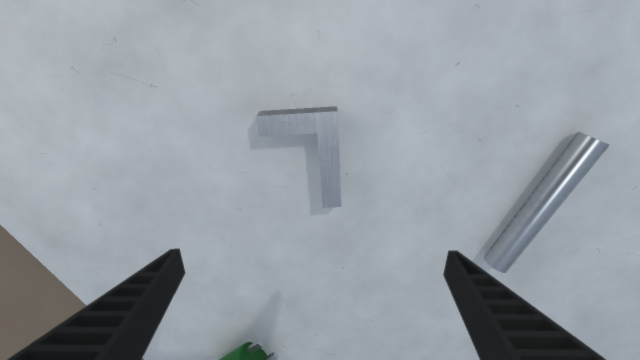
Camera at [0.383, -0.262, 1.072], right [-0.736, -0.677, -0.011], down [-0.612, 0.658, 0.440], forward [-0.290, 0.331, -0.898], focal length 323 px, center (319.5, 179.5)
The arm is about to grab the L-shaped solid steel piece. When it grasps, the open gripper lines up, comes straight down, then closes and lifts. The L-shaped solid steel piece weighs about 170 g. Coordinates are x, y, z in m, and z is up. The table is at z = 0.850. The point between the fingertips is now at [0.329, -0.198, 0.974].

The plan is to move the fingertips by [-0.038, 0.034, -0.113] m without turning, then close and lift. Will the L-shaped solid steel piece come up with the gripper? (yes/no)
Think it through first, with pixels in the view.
Open fingertips: [258, 215] and [391, 215]
Their height above the table: 0.011 m
Way in: clear.
Between the pads: nothing. They close 0.003 m to the side of it.
Answer: no
